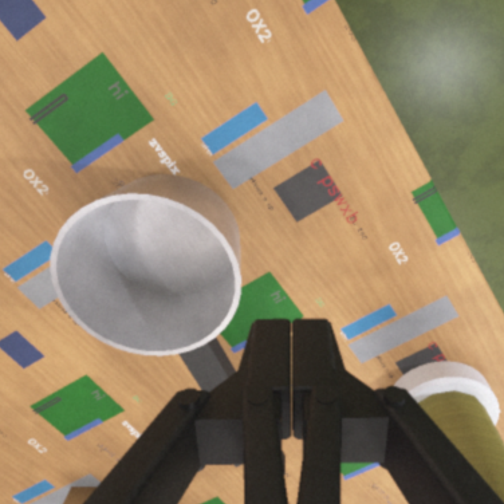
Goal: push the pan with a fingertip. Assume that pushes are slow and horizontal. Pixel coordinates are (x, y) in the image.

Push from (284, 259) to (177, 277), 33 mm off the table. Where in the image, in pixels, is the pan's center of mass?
(171, 269)

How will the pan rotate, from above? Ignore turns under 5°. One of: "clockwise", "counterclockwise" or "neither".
neither
